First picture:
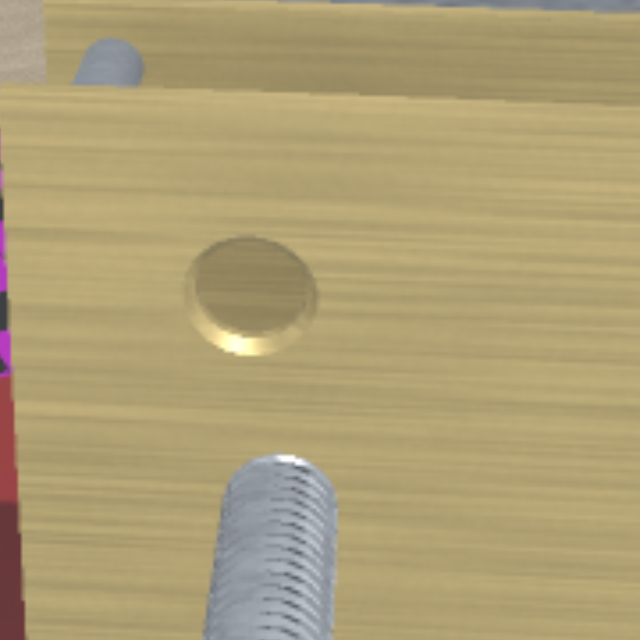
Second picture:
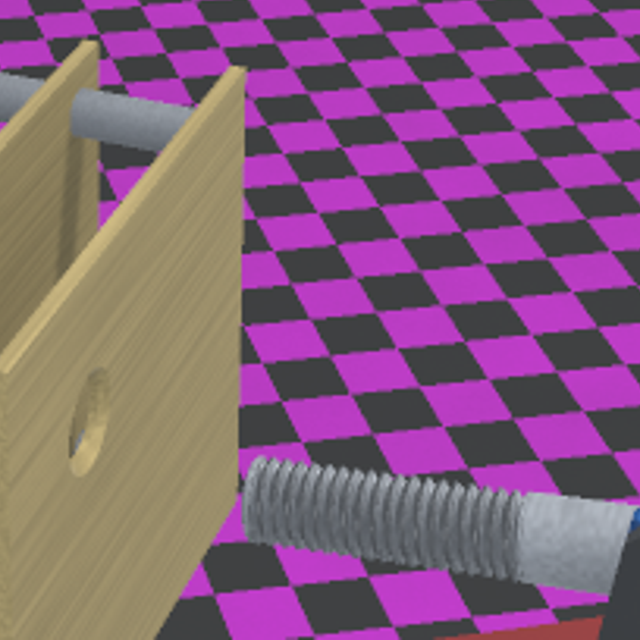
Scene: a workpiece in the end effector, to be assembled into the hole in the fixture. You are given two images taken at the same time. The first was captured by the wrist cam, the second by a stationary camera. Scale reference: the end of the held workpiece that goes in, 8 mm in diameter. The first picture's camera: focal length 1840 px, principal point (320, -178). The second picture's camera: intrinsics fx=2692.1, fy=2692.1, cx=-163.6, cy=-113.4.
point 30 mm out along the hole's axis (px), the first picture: (199, 584)
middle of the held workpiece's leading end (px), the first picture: (280, 503)
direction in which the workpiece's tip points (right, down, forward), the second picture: [-0.90, -0.03, 0.44]
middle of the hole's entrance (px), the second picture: (90, 421)
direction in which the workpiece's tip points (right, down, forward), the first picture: [0.03, -0.22, 0.98]

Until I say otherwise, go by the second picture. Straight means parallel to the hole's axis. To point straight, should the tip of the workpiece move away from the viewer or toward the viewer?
toward
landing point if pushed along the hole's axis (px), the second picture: (104, 461)
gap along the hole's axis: 14 mm
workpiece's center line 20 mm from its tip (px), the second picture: (475, 529)
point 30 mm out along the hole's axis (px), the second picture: (415, 500)

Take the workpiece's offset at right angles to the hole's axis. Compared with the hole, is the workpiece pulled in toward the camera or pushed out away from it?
Pushed out

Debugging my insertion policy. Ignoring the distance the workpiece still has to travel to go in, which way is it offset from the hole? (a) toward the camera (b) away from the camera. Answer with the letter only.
b

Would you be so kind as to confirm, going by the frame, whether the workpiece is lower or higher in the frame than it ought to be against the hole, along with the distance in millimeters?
Lower, 3 mm

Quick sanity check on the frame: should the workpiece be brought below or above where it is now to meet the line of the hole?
Above
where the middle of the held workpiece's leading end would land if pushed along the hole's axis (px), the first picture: (296, 374)
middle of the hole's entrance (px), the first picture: (250, 296)

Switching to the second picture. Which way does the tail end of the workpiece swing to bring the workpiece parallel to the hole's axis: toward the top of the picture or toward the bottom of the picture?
down

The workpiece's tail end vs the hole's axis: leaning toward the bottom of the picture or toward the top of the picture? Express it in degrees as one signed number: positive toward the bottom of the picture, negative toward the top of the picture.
-6
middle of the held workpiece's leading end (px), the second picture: (253, 498)

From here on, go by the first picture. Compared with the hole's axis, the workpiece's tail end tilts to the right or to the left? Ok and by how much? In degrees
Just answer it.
right, 1°

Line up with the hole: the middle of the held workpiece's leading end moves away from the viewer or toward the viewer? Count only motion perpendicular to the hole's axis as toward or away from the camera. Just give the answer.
toward

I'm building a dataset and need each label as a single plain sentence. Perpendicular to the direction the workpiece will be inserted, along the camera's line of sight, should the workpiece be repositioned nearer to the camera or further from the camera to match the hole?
It should be repositioned nearer to the camera.
